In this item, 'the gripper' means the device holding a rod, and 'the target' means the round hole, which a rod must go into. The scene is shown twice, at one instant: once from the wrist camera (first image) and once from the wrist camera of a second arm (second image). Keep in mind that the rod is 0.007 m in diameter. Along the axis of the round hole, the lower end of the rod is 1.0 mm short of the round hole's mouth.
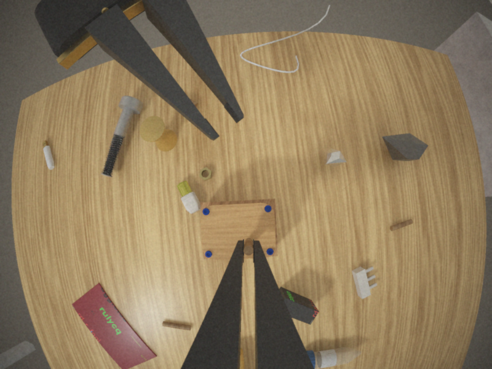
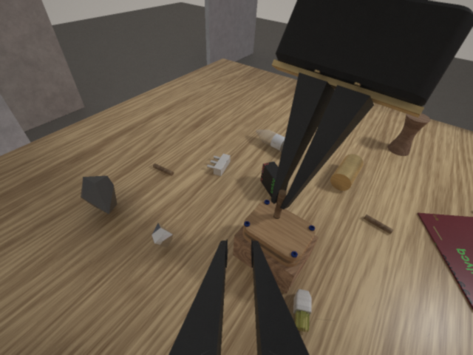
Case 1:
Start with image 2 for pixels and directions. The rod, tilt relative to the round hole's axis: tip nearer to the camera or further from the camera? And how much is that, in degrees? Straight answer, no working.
0 degrees
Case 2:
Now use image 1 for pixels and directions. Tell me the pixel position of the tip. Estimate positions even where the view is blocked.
(248, 242)
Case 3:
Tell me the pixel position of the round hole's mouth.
(248, 242)
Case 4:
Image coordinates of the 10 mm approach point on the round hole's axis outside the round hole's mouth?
(248, 244)
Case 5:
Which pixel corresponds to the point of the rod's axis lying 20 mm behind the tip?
(248, 246)
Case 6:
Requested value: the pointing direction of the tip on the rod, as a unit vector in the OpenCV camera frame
[0.01, 0.09, 1.00]
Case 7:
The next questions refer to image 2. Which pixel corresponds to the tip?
(276, 215)
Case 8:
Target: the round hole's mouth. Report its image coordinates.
(276, 216)
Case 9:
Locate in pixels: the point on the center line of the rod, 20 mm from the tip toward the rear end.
(280, 202)
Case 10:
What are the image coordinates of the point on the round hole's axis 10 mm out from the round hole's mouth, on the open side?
(278, 210)
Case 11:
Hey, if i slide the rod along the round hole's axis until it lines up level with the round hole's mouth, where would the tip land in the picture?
(276, 216)
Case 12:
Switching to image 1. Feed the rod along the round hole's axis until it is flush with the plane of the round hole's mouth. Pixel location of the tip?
(248, 242)
